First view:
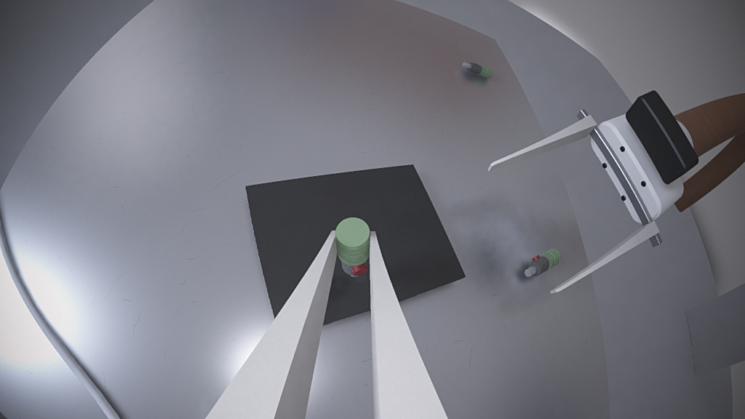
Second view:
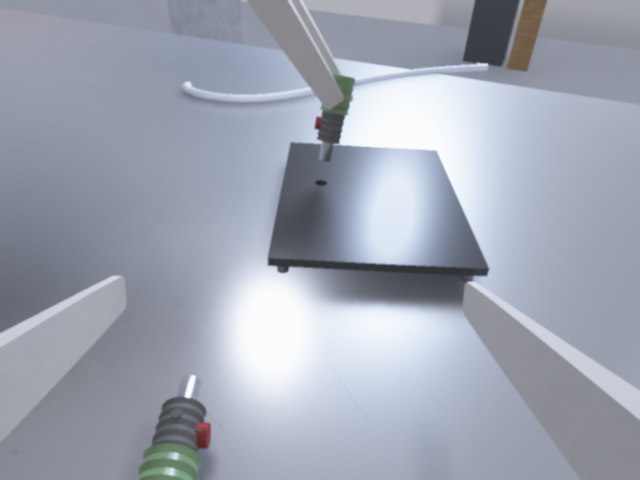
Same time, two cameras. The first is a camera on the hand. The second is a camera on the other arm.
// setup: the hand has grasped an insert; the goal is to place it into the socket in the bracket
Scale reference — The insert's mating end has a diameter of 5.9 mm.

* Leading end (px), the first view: (354, 271)
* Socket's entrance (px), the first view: (360, 276)
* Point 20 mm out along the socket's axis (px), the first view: (372, 264)
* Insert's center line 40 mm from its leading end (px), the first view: (352, 232)
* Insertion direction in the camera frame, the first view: [-0.30, 0.49, 0.82]
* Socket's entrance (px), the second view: (321, 182)
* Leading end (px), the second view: (324, 160)
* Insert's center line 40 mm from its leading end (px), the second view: (341, 76)
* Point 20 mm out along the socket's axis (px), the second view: (322, 144)
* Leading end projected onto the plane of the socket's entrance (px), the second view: (323, 177)
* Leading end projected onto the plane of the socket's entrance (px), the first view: (350, 277)
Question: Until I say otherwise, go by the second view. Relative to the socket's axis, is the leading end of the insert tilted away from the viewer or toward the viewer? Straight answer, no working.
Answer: Toward
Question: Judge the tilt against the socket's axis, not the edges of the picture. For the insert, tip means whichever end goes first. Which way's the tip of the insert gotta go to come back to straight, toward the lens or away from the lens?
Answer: Away
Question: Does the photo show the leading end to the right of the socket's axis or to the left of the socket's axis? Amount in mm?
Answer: Right, 1 mm
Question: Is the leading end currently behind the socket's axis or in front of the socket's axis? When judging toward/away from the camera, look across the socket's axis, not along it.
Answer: Behind
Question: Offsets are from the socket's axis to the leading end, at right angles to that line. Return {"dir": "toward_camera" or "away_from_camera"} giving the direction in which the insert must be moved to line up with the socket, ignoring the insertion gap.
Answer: {"dir": "toward_camera"}
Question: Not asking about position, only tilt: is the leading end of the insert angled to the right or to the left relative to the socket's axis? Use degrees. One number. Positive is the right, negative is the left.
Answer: -9
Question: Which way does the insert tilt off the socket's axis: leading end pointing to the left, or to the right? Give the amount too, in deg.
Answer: Left, 9°
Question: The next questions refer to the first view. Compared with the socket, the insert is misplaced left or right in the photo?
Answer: Left
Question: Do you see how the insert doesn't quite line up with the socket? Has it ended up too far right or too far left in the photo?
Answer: It's ended up too far left.
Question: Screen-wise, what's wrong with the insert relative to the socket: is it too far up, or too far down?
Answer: It's too far down on the screen.
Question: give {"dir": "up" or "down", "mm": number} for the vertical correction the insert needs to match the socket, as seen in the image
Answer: {"dir": "up", "mm": 1}
